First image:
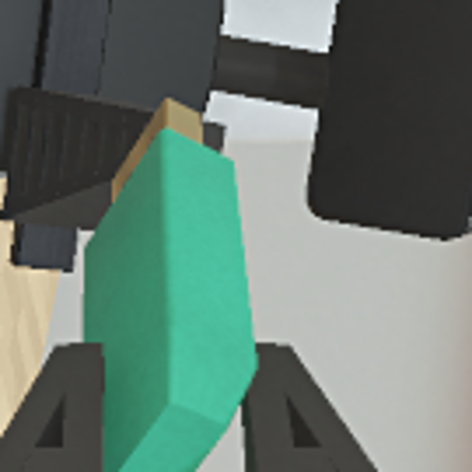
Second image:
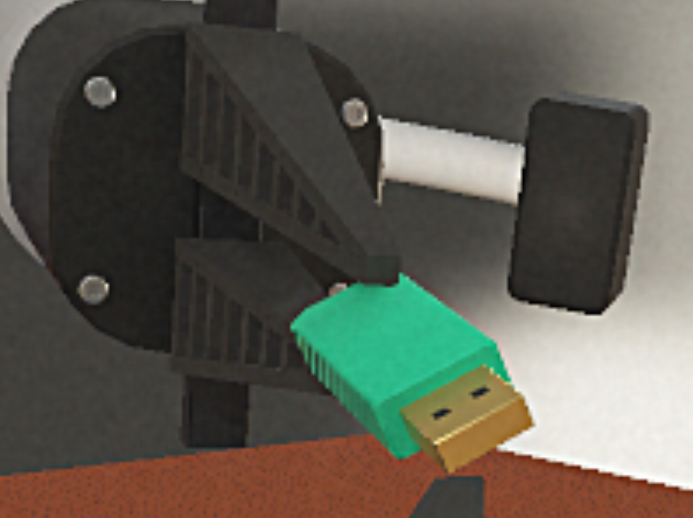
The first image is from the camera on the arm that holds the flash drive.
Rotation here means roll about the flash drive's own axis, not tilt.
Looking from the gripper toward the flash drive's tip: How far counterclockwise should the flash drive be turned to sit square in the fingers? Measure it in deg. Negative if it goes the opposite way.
29
